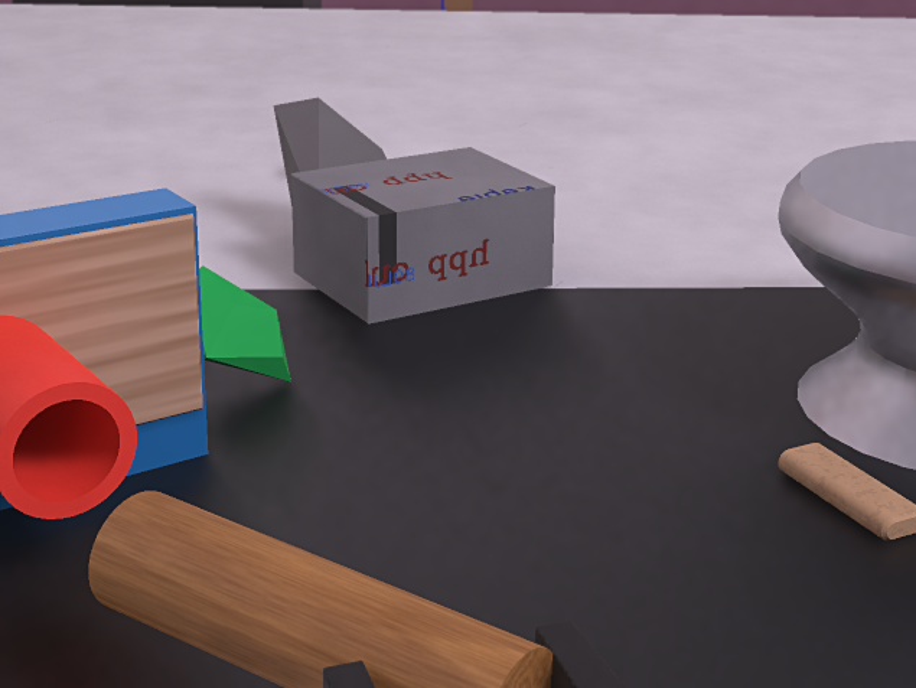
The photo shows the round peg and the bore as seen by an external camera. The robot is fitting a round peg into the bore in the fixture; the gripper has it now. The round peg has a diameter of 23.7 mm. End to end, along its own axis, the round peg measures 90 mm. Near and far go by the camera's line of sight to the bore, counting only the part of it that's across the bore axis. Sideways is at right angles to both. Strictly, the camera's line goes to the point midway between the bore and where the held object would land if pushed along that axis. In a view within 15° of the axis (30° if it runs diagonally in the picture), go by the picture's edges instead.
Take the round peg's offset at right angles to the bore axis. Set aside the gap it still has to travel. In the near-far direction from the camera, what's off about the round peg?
It's too near the camera.
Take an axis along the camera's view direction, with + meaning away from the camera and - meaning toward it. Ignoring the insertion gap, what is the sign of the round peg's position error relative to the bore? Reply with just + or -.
-
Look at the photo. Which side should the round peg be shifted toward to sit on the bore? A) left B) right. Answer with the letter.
B
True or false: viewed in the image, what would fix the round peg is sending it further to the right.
True
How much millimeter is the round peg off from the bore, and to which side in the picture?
4.2 mm to the left
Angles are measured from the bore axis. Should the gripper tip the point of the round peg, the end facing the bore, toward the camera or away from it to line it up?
Away from it
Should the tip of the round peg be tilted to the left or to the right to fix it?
The tip should be tilted to the right.
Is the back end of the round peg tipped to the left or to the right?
right
